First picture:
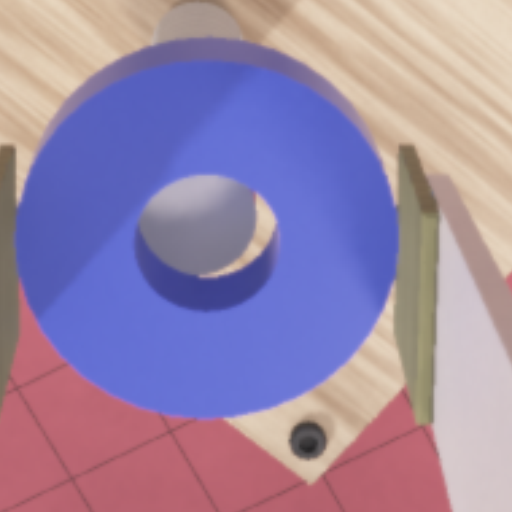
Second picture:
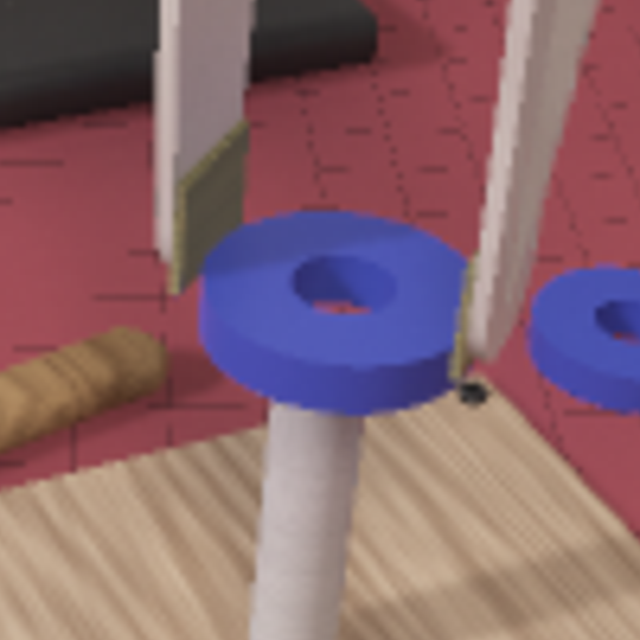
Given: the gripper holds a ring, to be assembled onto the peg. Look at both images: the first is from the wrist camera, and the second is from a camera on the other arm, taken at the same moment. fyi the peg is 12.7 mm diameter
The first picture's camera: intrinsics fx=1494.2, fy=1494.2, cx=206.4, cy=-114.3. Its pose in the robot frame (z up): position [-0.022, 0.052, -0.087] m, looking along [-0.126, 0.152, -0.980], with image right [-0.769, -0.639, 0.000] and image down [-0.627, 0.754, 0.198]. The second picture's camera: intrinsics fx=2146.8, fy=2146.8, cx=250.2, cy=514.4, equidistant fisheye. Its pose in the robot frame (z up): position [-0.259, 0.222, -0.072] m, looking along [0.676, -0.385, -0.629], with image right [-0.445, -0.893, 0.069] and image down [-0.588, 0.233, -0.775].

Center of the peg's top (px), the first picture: (194, 217)
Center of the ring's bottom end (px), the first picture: (207, 211)
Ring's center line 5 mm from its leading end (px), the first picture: (207, 232)
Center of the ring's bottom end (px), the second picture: (338, 333)
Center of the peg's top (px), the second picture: (326, 338)
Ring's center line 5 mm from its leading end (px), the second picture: (342, 301)
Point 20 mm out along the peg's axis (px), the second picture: (340, 207)
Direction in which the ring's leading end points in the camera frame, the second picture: [-0.07, 0.77, 0.63]
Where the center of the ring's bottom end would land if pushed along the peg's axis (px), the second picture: (338, 337)
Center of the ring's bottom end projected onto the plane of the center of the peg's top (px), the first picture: (207, 208)

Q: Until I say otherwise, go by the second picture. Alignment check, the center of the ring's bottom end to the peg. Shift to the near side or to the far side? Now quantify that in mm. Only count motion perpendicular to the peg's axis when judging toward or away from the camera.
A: 1 mm to the near side
